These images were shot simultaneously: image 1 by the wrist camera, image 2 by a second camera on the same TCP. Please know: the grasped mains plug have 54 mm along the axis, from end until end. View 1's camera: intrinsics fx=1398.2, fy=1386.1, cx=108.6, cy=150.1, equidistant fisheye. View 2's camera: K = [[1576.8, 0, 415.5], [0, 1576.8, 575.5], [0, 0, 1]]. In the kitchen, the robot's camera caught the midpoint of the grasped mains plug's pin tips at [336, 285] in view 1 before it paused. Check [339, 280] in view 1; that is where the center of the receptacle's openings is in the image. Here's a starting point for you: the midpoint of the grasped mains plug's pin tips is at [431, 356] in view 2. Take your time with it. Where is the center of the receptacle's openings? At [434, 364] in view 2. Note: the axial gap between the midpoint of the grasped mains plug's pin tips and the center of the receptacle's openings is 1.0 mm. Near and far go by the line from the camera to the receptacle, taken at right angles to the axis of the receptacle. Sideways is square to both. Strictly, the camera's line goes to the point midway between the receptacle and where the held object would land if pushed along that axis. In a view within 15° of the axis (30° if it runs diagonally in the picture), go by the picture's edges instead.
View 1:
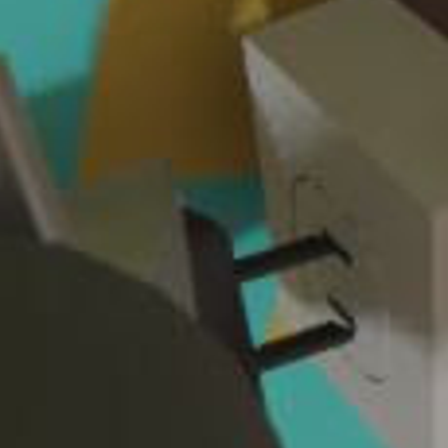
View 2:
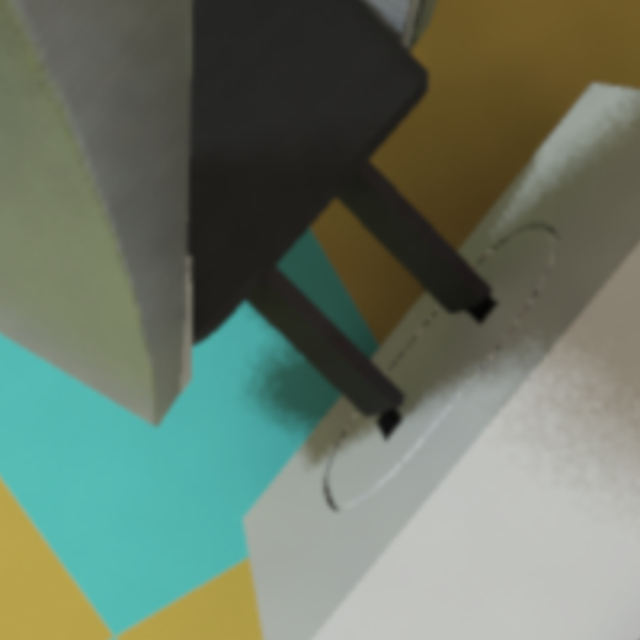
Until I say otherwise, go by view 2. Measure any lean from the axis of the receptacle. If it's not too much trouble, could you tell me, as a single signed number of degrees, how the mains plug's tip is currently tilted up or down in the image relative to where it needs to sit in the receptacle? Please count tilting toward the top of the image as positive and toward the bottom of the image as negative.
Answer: -6°

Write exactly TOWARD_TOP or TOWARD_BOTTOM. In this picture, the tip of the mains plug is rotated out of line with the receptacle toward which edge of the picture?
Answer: TOWARD_BOTTOM

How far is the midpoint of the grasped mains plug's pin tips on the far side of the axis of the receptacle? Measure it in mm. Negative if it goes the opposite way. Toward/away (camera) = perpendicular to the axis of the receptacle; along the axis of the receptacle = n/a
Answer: -1

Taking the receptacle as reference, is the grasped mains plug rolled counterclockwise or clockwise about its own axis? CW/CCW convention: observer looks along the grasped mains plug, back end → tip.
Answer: Counterclockwise

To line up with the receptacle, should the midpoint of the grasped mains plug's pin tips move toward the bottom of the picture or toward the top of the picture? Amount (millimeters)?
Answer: 0 mm

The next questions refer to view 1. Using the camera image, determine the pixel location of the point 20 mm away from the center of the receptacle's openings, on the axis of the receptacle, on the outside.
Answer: [209, 341]

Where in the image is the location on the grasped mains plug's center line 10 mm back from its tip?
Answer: [270, 308]

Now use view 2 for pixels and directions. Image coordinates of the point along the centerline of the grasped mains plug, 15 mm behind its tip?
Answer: [307, 231]

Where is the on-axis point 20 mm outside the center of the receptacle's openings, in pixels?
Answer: [252, 218]

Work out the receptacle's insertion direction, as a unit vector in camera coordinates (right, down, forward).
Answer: [0.76, 0.56, 0.32]

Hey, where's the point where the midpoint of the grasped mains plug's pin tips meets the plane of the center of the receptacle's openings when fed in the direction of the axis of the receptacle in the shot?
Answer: [439, 363]

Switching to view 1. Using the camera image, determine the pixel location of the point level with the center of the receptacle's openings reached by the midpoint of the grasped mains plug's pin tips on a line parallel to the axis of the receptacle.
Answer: [342, 283]

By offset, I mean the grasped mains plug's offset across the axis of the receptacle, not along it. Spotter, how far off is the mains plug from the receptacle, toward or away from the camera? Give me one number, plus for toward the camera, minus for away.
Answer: +1 mm

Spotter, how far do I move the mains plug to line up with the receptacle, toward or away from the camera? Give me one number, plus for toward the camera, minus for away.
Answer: -1 mm
